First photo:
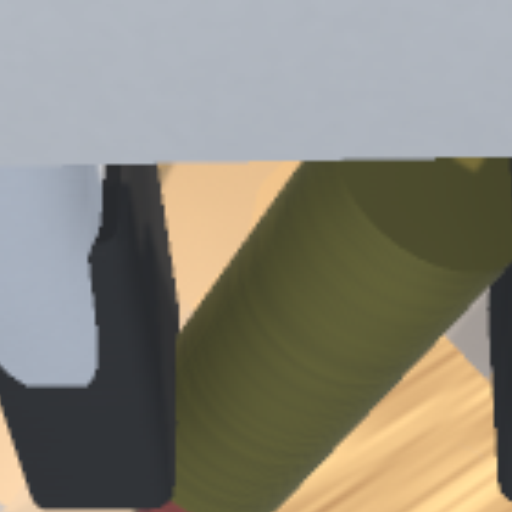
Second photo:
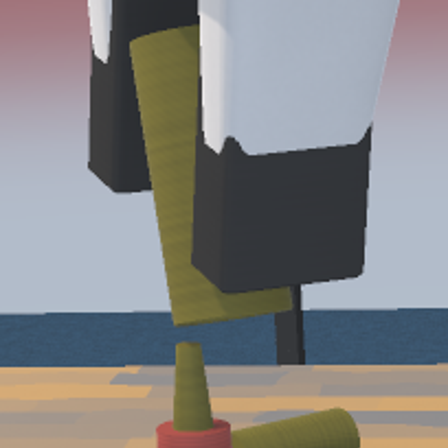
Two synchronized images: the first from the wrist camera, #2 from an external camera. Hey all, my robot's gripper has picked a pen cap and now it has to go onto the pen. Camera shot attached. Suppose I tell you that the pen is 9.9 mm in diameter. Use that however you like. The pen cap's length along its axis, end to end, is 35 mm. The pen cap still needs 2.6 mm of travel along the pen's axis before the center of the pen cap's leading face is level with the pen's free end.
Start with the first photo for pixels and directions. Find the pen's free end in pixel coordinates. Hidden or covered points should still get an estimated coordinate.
(224, 402)
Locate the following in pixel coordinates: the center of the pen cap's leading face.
(214, 443)
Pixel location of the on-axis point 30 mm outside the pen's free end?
(296, 160)
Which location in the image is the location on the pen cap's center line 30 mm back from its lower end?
(396, 222)
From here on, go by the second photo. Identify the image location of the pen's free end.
(188, 344)
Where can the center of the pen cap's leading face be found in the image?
(233, 318)
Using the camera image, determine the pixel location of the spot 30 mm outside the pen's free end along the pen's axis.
(173, 98)
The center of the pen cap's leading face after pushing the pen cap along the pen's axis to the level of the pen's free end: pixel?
(234, 340)
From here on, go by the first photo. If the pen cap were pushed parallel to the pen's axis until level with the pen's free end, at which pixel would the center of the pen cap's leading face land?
(209, 460)
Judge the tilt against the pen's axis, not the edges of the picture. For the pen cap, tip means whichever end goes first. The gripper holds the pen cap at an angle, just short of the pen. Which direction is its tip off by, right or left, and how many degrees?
Left, 14 degrees
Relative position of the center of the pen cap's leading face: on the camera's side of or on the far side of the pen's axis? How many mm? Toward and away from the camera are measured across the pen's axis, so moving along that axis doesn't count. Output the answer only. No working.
Camera's side, 5.7 mm
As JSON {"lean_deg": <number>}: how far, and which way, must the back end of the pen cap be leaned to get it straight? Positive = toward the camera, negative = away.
{"lean_deg": 4}
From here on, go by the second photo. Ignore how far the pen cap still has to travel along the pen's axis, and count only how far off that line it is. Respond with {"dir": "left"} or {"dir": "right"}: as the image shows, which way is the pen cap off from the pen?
{"dir": "right"}
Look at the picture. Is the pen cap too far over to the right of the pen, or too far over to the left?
right
